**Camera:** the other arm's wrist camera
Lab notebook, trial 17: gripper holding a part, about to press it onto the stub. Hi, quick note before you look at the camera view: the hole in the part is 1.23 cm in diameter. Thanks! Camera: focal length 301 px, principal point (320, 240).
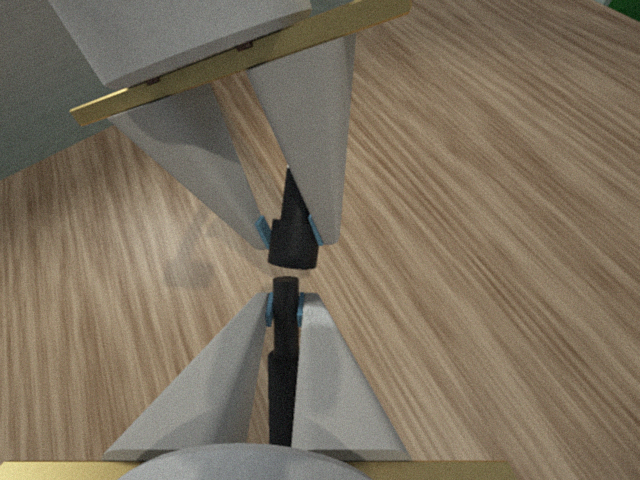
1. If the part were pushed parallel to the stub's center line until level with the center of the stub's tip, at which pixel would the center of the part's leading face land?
(292, 274)

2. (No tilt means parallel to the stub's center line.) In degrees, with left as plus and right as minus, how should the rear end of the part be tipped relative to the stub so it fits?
+8°

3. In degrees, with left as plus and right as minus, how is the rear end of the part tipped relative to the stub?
-8°

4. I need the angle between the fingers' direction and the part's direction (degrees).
39

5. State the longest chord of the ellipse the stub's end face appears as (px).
26

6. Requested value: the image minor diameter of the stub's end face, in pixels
6

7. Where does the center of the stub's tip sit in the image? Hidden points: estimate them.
(285, 278)

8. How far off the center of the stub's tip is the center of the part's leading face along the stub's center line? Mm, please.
4.9 mm

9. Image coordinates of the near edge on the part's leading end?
(292, 269)

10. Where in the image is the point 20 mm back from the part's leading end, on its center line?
(297, 221)

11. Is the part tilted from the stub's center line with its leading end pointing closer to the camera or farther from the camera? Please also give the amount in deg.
0°

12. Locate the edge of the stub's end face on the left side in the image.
(272, 279)

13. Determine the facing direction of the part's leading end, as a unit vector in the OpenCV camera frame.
[-0.14, 0.99, 0.08]

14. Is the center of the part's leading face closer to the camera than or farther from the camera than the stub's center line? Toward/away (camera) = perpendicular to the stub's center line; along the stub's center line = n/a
Farther

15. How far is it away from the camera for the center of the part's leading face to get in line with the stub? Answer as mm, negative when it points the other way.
-8.3

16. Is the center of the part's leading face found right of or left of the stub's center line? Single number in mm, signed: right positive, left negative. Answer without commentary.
2.9

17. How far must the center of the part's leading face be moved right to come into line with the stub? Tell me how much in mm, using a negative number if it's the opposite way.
-2.9

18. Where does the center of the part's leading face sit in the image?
(292, 264)
